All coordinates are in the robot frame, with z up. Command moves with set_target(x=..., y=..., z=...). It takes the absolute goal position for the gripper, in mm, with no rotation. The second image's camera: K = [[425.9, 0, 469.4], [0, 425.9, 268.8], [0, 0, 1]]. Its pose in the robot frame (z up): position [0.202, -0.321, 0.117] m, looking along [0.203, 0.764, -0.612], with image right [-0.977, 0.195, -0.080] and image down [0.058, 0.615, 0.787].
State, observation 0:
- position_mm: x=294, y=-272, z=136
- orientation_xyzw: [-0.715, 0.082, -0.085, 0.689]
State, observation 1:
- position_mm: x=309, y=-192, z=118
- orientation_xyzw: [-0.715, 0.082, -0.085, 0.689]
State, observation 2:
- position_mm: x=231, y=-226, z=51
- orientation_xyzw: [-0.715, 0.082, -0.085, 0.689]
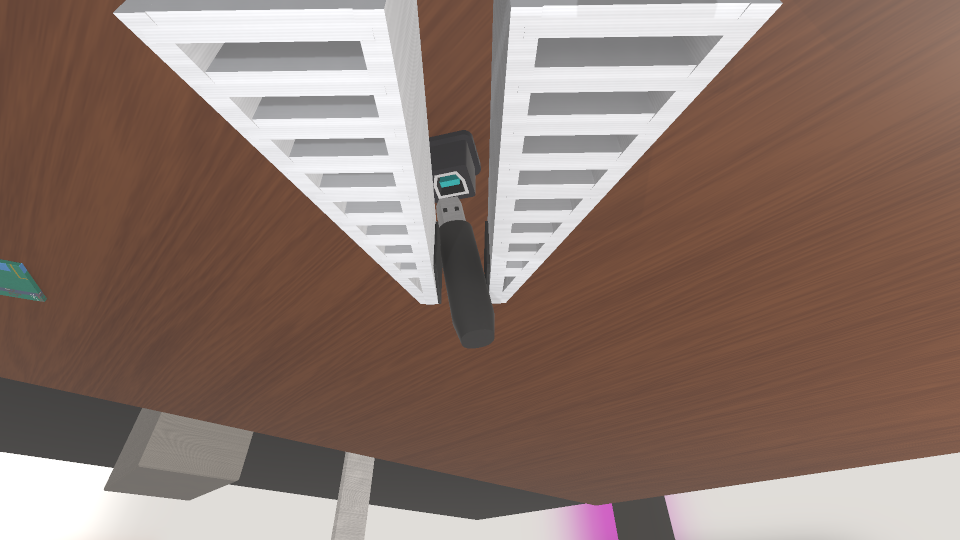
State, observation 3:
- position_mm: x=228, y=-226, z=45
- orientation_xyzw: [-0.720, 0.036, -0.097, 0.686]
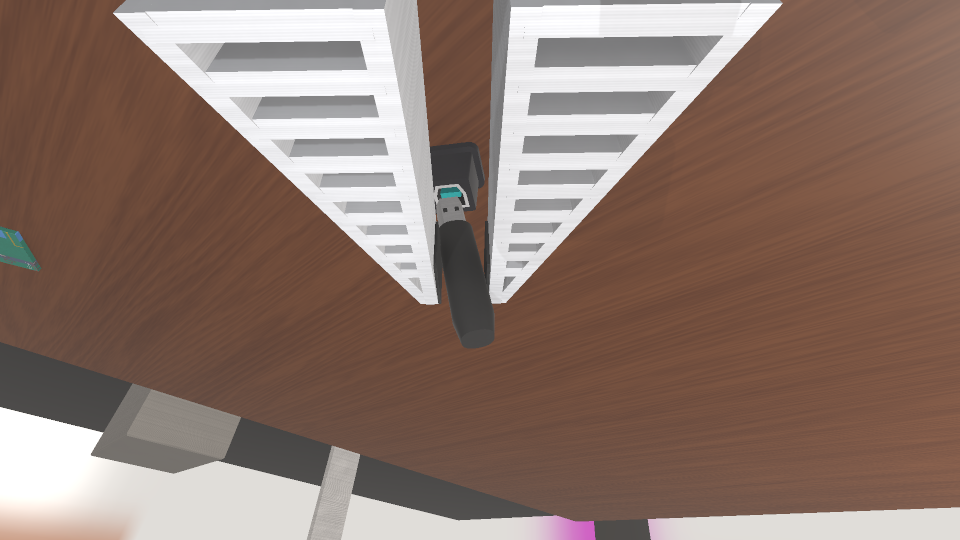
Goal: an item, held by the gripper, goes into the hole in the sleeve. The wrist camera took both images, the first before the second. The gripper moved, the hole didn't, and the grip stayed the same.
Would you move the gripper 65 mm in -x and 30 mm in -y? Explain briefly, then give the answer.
Now at x=228, y=-226, z=45
Move by x=-65, y=-30, z=0
x: 228 - 65 = 163
y: -226 - 30 = -256
z: 45 + 0 = 45
So: set_target(x=163, y=-256, z=45)
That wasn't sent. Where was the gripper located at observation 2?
x=231, y=-226, z=51
